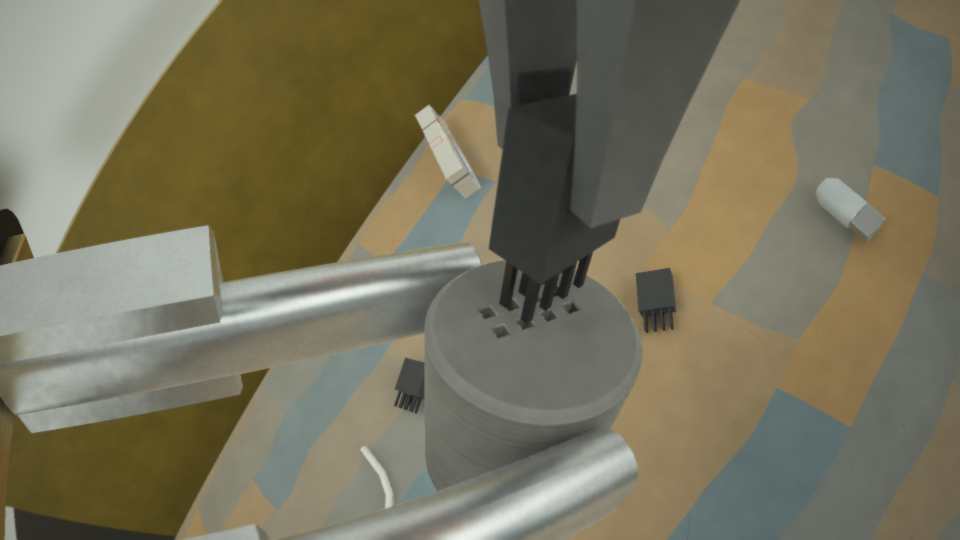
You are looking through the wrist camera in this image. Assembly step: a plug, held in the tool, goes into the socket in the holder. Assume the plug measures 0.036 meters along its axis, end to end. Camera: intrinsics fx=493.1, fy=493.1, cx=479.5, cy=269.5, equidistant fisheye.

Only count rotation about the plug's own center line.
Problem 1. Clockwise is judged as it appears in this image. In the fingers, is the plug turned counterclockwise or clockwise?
Counterclockwise
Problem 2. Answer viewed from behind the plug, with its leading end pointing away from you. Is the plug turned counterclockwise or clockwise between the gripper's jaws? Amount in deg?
Counterclockwise, 17°
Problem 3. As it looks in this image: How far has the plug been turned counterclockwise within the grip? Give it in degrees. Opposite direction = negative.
+17
